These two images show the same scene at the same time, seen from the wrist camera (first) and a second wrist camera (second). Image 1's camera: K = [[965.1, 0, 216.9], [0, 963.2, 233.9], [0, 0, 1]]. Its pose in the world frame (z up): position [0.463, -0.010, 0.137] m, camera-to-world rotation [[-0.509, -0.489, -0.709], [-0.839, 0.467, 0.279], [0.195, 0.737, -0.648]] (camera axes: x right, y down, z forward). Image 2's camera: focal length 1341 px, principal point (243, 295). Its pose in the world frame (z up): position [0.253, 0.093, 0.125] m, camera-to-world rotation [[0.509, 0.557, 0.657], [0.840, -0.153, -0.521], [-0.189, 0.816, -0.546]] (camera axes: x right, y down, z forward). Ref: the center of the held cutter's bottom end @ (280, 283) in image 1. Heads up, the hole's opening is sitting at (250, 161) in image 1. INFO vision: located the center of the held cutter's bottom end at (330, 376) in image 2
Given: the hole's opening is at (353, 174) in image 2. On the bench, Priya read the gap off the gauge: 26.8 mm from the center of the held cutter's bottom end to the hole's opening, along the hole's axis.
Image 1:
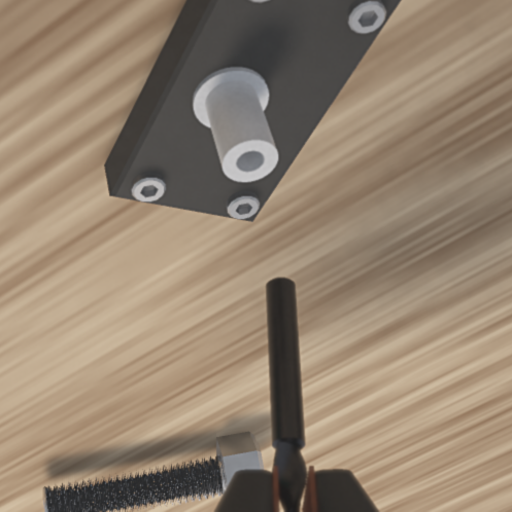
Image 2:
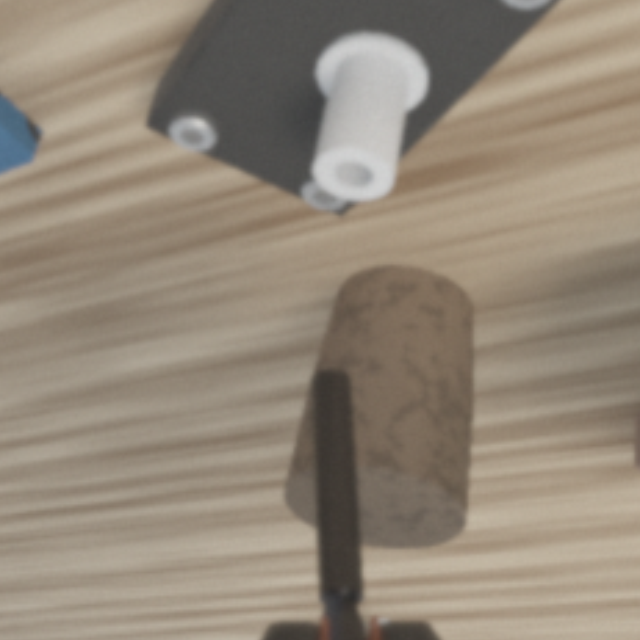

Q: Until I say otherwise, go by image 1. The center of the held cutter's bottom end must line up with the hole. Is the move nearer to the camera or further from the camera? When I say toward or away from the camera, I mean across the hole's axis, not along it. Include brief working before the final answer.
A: Image 1: leading end at (280, 283), hole at (250, 161)
Image 2: leading end at (330, 376), hole at (353, 174)
Let g be the gap along the axis, d the offset away from image 1's camera, and s the offset to the right in image 1
s ≈ -1.2 mm
In image 1 it looks 18.2 mm out along the axis: 0.72 g + 0.69 d = 18.2
In image 2 it looks 21.5 mm out along the axis: 0.78 g - 0.6 d + 0.18 s = 21.5
Solving: g = 26.7 mm, d = -1.5 mm
Final answer: further
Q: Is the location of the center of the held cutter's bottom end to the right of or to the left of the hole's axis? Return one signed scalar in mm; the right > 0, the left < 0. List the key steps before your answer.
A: Leading end at (280, 283), hole at (250, 161)
Gap along the axis ≈ 26.8 mm
Pushed straight in, it lands at (241, 157)
Its miss has a component of 7.3 px to the left
Scale that way ≈ 6.12 px/mm
Offset = 7.3 / 6.12 = 1.2 mm
Final answer: -1.2
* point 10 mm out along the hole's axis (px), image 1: (264, 205)
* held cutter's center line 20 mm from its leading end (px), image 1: (286, 407)
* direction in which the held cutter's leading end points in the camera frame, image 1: [0.00, -0.79, 0.61]
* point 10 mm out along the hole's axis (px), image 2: (340, 242)
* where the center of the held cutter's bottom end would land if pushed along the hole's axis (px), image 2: (365, 182)
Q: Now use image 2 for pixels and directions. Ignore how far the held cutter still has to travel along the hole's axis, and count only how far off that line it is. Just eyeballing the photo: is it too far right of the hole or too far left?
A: It's too far right.
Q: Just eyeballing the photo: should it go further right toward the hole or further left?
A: It should go further left.
